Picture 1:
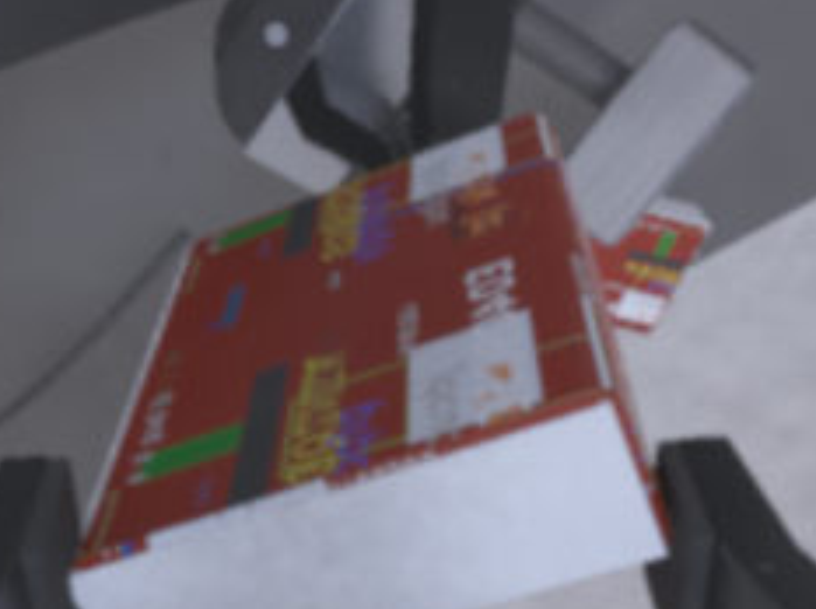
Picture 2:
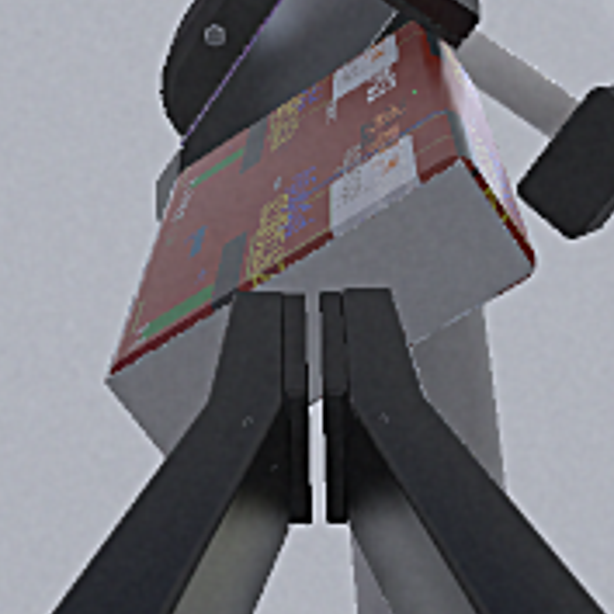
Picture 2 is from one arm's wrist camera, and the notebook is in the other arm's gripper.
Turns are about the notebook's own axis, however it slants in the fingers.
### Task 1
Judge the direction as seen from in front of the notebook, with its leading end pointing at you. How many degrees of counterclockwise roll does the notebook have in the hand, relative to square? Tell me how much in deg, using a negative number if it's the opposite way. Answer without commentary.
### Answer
-21
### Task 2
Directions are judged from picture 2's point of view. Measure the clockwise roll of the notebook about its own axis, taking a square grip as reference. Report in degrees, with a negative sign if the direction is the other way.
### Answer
21
